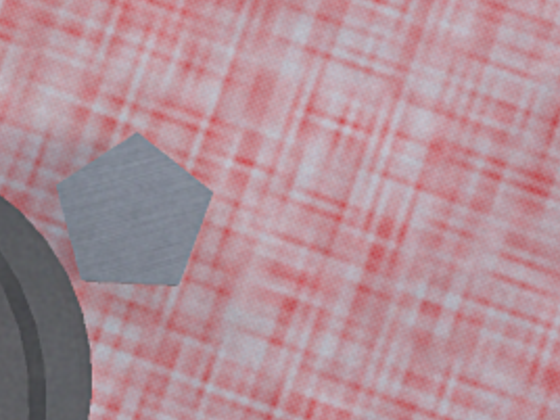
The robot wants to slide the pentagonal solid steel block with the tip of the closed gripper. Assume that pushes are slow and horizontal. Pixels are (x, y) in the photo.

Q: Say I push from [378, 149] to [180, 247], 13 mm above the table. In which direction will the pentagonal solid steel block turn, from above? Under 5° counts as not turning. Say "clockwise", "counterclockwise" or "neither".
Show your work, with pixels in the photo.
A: In the photo, it goes mostly left.
The center of mass is at [133, 219].
The push's line passes below the center of mass.
Pushing left, below the center of mass, turns it clockwise.
Answer: clockwise
